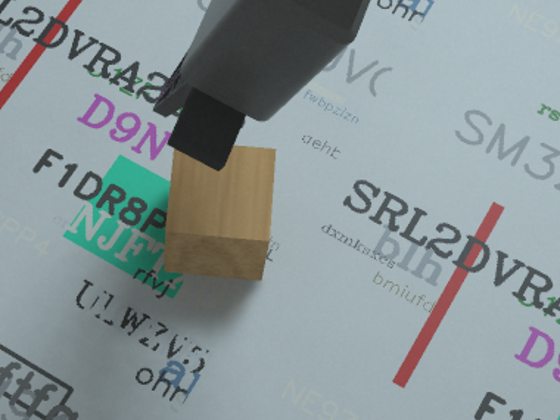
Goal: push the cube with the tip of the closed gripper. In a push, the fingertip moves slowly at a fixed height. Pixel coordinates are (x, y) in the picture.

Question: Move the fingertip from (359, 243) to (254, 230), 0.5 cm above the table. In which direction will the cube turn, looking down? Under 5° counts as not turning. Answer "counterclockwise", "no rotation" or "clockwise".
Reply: no rotation
